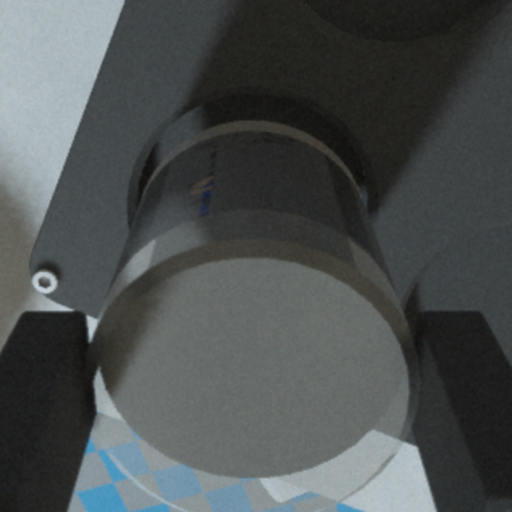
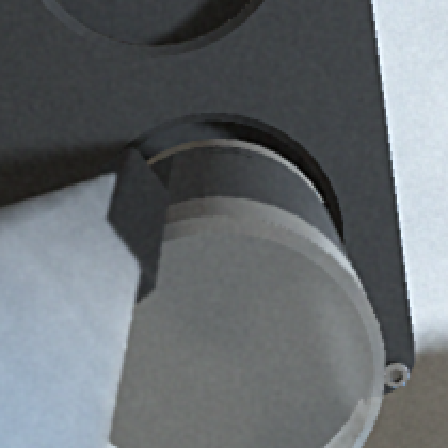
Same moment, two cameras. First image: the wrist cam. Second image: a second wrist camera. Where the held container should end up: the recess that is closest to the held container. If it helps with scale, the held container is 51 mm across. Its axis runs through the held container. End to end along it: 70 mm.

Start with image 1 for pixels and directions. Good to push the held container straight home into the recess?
Yes. It's lined up and straight, so push it straight in.
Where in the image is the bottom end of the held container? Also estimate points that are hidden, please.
[251, 231]
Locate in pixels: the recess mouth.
[252, 214]
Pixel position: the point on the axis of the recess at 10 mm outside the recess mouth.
[252, 229]
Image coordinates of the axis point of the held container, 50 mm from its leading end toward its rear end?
[251, 338]
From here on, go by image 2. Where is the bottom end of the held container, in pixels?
[216, 253]
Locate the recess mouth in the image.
[213, 243]
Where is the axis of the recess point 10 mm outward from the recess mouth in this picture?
[213, 256]
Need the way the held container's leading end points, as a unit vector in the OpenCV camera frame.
[0.03, -0.32, 0.95]
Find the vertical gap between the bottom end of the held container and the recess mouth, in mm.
9.1 mm
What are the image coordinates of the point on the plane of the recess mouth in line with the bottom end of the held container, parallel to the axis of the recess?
[216, 242]
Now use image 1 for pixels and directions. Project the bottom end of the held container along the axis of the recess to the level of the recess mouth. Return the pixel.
[251, 217]
